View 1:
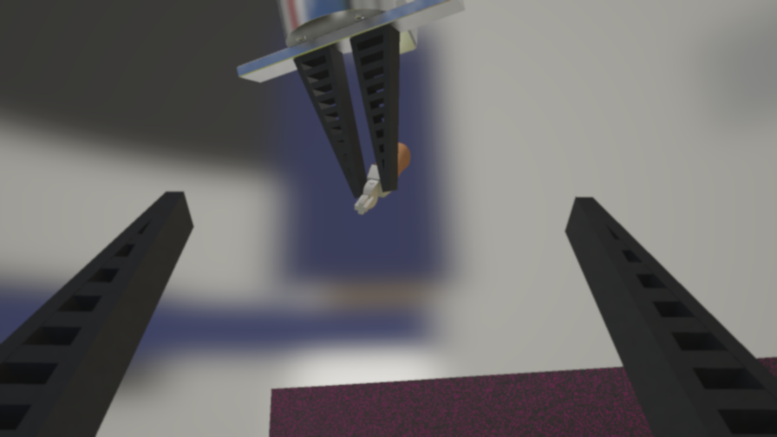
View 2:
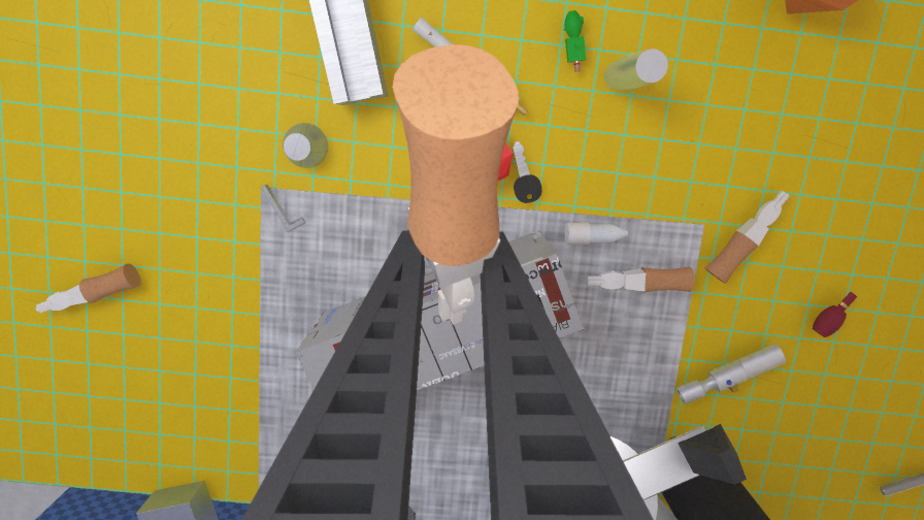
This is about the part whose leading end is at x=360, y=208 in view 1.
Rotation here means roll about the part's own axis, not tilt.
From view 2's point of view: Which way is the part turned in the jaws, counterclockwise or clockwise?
Counterclockwise
